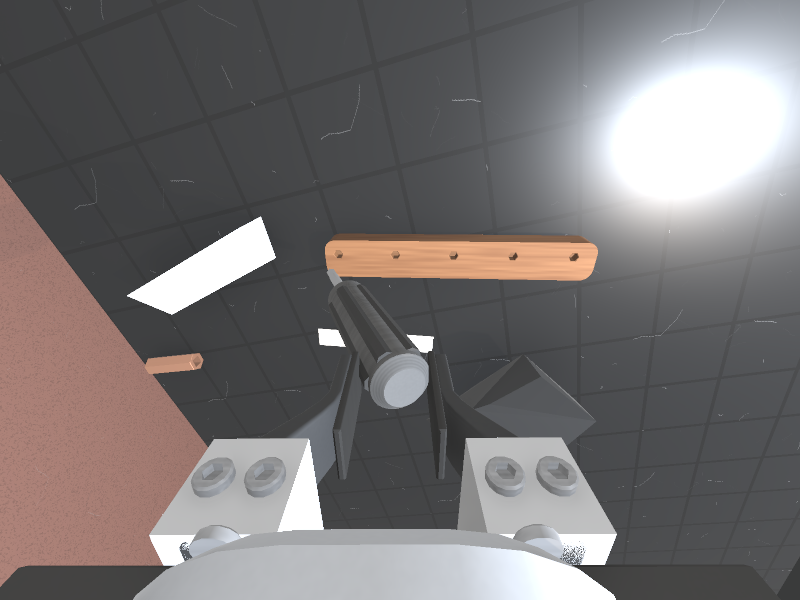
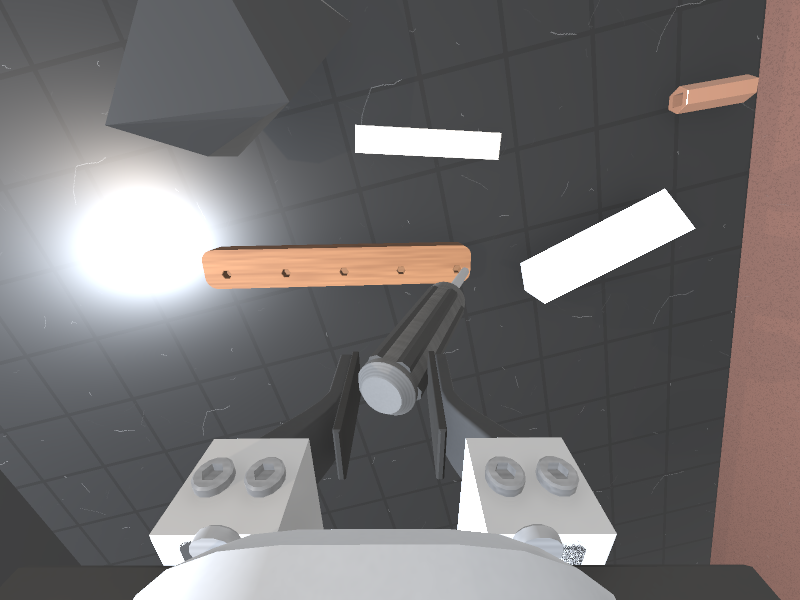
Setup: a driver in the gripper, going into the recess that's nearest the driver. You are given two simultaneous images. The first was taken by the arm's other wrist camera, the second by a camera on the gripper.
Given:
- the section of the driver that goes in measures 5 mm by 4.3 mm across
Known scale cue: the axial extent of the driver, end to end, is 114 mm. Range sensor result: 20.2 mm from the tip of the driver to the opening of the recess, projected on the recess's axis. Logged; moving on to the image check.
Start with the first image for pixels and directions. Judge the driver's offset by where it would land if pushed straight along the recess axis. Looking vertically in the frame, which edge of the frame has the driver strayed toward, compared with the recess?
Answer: The bottom edge
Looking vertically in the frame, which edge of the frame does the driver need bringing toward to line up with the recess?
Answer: The top edge
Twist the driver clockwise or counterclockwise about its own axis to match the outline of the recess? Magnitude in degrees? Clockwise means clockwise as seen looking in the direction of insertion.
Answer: Can't tell exactly from this view: probably between 3° counterclockwise and 34° counterclockwise. I'd look again from closer, or from another side.
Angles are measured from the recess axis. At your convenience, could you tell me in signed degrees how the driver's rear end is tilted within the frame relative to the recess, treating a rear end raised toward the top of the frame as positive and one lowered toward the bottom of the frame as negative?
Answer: +5°
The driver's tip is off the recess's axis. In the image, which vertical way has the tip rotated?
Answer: Down
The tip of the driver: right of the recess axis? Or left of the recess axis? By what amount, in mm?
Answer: 0 mm
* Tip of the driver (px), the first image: [330, 272]
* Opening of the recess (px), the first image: [338, 254]
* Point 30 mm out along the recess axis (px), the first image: [325, 273]
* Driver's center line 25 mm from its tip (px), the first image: [339, 285]
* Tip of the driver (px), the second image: [465, 271]
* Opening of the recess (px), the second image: [457, 269]
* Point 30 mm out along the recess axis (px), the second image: [469, 281]
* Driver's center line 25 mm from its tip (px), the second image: [455, 285]
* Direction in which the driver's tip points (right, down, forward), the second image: [0.37, -0.38, 0.85]
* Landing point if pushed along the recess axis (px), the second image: [457, 263]
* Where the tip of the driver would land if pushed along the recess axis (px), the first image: [339, 259]
